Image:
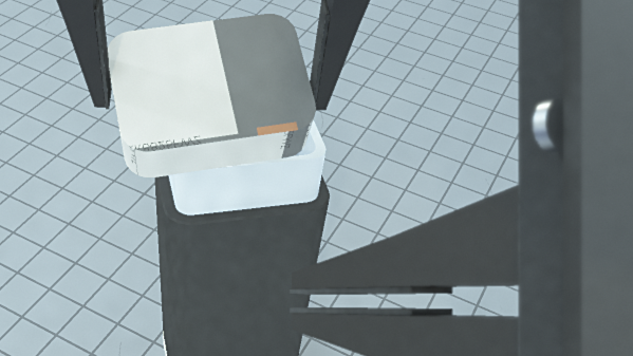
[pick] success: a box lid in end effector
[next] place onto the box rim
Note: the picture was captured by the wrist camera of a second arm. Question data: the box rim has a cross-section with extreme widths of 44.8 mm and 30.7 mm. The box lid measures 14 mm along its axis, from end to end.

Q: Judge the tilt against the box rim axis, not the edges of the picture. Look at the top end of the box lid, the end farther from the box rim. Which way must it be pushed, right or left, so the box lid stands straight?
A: Left

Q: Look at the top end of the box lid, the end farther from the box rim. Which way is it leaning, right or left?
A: Right

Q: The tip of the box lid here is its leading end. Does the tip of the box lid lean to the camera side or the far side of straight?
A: It leans to the far side, by 22°.

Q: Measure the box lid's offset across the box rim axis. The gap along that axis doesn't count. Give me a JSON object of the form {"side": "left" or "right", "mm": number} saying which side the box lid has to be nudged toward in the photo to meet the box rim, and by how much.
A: {"side": "right", "mm": 9.9}

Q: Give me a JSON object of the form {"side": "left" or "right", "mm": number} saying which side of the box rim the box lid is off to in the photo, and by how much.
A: {"side": "left", "mm": 9.9}

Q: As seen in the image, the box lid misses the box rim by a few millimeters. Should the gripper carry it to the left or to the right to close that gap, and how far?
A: To the right, 9.9 mm

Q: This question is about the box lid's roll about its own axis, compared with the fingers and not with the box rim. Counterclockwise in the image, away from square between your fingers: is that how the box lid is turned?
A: Yes

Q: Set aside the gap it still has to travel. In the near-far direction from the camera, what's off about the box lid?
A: It's too near the camera.

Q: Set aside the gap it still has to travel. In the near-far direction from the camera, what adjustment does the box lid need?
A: Move it farther from the camera.
